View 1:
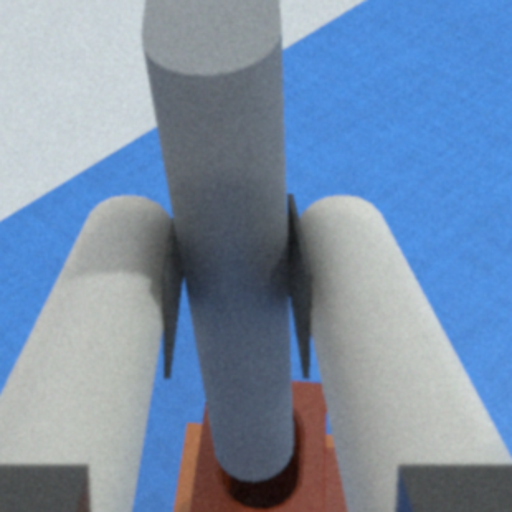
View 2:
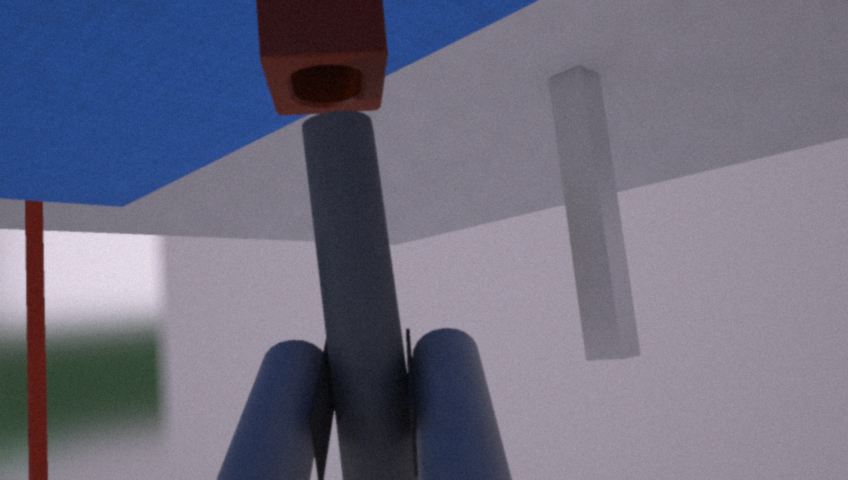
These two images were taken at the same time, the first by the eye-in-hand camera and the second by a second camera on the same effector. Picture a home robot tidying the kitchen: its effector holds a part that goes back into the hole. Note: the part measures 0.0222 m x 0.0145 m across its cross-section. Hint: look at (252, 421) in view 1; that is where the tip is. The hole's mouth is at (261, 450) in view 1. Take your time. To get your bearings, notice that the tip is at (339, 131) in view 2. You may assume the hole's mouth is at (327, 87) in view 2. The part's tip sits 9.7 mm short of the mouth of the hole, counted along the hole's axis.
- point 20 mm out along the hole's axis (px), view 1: (262, 393)
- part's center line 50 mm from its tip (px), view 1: (236, 253)
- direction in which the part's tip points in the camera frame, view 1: [0.07, 0.70, 0.71]
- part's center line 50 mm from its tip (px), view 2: (369, 368)
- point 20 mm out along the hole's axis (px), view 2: (335, 178)
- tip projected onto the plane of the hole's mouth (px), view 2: (335, 87)
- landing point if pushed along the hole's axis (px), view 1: (253, 448)
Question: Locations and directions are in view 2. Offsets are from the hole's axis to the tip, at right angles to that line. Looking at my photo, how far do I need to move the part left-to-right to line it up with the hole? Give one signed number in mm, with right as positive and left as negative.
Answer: -1.7 mm
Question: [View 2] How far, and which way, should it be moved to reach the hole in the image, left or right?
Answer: 1.7 mm left
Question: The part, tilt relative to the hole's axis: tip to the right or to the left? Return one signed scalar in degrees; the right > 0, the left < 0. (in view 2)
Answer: -2
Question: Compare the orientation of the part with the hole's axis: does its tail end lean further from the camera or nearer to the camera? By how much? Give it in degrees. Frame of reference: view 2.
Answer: nearer, 3°
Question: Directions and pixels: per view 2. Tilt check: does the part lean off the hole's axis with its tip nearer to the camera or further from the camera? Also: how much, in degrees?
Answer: further, 3°
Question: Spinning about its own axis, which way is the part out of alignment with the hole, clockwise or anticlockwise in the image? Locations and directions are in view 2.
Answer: It's out anticlockwise.
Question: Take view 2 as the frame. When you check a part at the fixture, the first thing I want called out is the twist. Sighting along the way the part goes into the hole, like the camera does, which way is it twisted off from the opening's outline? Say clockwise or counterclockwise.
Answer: counterclockwise
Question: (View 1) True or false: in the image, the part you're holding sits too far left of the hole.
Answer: True
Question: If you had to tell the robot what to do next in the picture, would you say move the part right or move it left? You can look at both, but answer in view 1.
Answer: I'd say move it right.
